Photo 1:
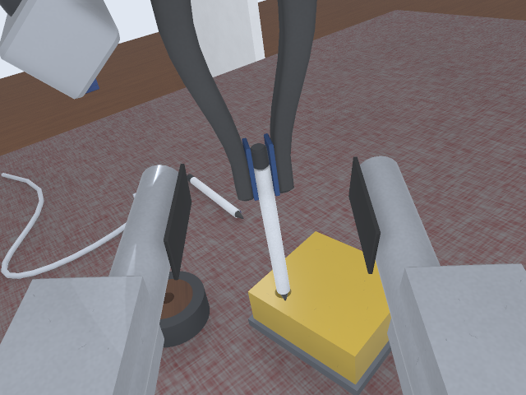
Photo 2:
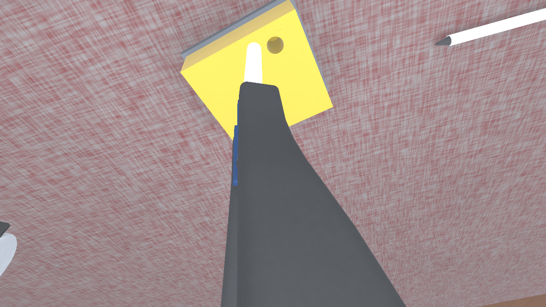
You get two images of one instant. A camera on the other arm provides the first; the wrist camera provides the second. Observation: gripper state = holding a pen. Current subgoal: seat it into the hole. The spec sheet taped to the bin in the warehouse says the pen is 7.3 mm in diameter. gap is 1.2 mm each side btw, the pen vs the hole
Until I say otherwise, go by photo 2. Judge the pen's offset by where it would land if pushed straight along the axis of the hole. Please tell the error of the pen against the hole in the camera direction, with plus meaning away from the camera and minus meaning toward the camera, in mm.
-5.4 mm
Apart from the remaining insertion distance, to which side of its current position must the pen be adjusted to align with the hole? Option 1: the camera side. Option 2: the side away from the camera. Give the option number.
2
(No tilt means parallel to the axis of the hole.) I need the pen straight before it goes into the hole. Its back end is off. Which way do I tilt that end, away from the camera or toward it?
Away from the camera.
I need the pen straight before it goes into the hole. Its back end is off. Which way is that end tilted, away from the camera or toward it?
Toward the camera.
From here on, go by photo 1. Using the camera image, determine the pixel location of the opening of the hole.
x=283, y=291
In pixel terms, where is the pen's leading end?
x=285, y=300
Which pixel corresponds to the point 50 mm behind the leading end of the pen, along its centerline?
x=273, y=234
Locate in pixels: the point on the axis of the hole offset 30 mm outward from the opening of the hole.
x=277, y=253
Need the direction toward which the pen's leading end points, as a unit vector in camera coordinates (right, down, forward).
[0.16, 0.78, 0.60]
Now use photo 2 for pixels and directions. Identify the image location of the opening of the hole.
x=275, y=45
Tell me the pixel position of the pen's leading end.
x=254, y=44
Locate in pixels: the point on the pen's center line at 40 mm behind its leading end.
x=253, y=73
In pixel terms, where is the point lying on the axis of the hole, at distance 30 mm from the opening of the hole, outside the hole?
x=281, y=66
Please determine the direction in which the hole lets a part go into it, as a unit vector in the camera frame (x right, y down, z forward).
[-0.09, -0.65, 0.75]
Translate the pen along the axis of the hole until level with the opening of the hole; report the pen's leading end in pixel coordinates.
x=253, y=40
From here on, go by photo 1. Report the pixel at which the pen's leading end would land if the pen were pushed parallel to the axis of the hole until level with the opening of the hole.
x=286, y=307
